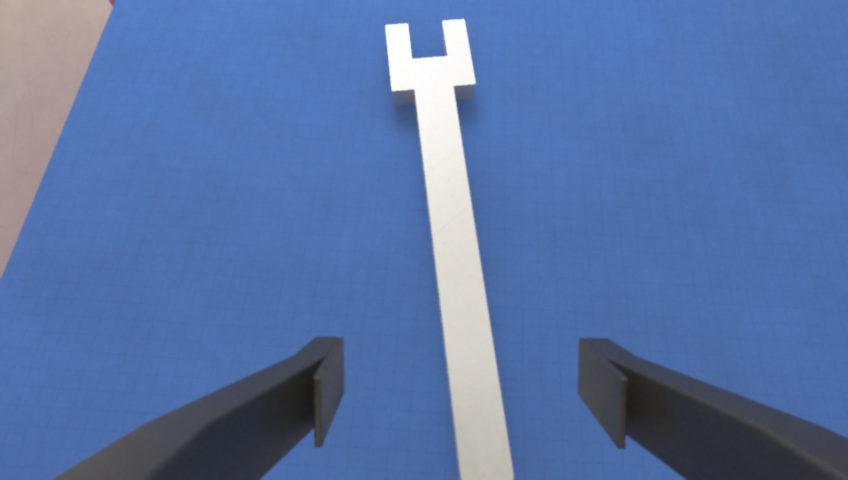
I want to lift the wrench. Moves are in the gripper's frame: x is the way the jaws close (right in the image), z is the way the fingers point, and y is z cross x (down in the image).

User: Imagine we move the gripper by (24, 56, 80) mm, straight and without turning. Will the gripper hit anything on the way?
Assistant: Yes

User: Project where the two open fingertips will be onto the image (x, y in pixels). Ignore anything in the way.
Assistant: (425, 429) and (579, 430)

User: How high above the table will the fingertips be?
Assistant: -5 mm
